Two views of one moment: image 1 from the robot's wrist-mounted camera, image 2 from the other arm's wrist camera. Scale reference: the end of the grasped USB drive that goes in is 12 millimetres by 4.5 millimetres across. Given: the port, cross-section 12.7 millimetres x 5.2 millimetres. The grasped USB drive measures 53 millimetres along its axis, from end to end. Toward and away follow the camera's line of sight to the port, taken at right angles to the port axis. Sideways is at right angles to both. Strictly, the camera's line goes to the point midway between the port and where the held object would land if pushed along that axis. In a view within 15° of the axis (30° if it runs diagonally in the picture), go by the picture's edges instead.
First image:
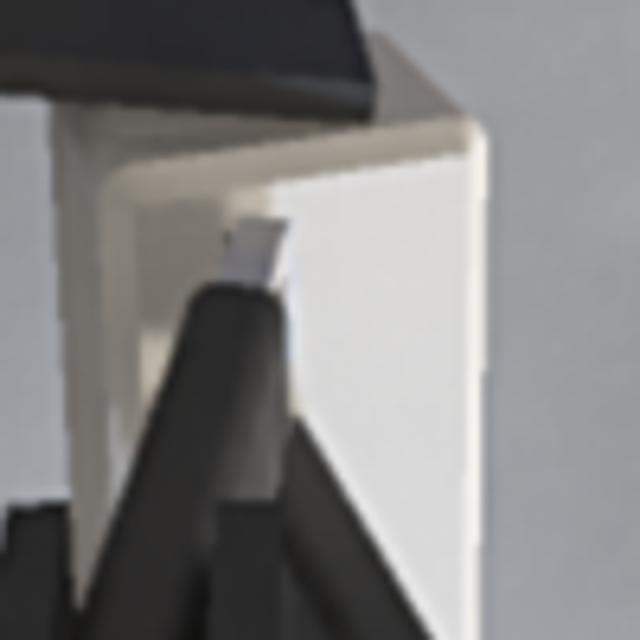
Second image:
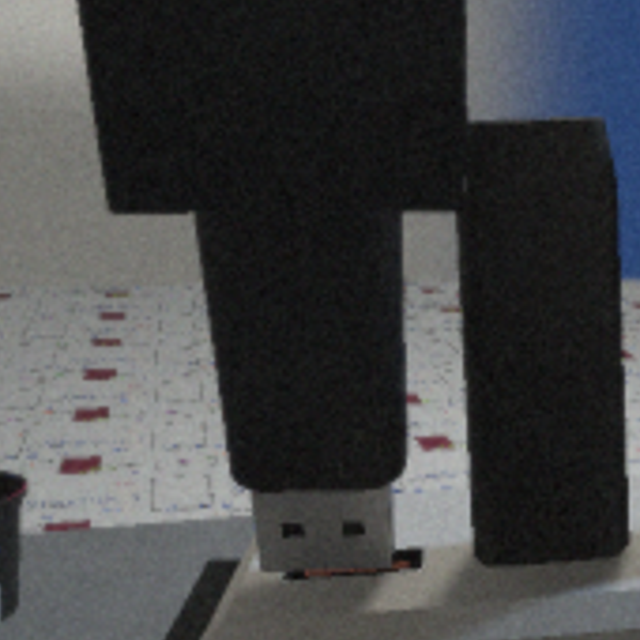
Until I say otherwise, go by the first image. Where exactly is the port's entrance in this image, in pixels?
[261, 295]
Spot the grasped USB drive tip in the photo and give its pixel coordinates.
[265, 278]
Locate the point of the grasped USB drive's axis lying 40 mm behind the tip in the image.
[165, 615]
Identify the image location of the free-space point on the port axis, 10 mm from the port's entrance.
[298, 355]
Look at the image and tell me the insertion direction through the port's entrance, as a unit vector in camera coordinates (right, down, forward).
[-0.29, -0.29, 0.91]
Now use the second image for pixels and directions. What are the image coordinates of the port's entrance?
[355, 564]
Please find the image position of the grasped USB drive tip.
[329, 552]
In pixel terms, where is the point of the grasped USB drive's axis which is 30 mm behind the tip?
[308, 298]
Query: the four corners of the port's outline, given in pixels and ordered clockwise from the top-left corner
[291, 558], [424, 547], [421, 569], [281, 581]
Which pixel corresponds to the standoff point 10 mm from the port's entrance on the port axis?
[348, 461]
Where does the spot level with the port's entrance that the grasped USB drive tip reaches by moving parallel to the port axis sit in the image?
[330, 566]
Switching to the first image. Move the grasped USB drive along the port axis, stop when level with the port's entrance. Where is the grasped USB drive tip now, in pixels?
[260, 270]
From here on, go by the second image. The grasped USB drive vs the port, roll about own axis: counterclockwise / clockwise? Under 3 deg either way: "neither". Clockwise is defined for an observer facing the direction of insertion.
neither
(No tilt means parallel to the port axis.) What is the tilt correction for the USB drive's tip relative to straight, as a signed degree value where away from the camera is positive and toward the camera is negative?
-27°
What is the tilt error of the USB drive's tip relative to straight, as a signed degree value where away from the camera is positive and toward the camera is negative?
+27°
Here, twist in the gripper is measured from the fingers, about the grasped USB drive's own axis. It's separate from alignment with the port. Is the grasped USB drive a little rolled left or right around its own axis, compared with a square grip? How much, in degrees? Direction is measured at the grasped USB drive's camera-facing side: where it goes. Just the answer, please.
0 deg
